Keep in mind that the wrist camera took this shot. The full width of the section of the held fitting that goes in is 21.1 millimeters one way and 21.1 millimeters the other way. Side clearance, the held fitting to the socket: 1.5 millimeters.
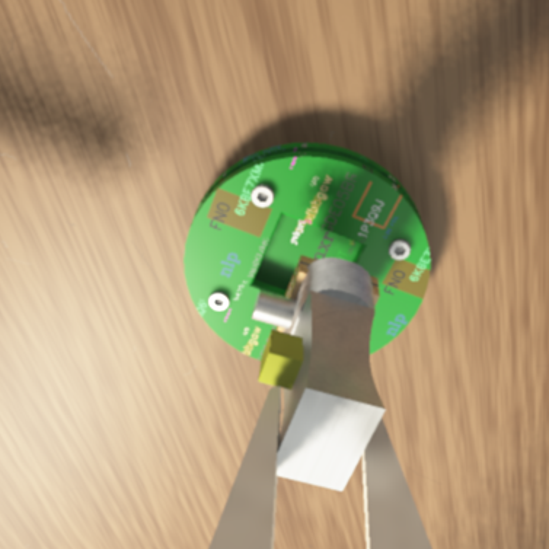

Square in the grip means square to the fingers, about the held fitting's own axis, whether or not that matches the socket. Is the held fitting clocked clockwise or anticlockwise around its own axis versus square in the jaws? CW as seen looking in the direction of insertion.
Clockwise
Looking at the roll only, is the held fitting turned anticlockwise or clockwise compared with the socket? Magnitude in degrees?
5° anticlockwise
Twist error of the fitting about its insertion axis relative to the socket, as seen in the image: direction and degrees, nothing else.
counterclockwise 5°
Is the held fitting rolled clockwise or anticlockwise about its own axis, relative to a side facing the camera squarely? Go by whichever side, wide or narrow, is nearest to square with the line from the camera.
Clockwise
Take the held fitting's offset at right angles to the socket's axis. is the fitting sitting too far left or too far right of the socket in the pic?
too far right
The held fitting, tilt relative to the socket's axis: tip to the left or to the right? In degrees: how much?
1° right
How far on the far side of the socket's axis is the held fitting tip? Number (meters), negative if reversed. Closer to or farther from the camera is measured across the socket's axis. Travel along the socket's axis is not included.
0.0031
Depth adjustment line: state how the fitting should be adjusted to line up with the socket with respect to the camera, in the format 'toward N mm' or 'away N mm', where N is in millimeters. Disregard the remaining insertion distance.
toward 3.1 mm
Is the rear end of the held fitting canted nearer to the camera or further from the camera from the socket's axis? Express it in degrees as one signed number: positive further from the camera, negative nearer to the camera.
-1
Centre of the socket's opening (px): (306, 265)
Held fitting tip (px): (326, 297)
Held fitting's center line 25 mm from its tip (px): (325, 354)
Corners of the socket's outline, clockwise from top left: (282, 214), (364, 245), (328, 312), (251, 284)
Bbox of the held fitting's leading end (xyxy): [279, 255, 374, 335]
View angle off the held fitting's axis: 33°
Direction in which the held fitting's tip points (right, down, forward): [0.01, -0.56, 0.83]
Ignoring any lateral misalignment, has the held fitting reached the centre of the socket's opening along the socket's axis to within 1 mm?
No
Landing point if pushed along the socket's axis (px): (326, 275)
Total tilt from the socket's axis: 1°
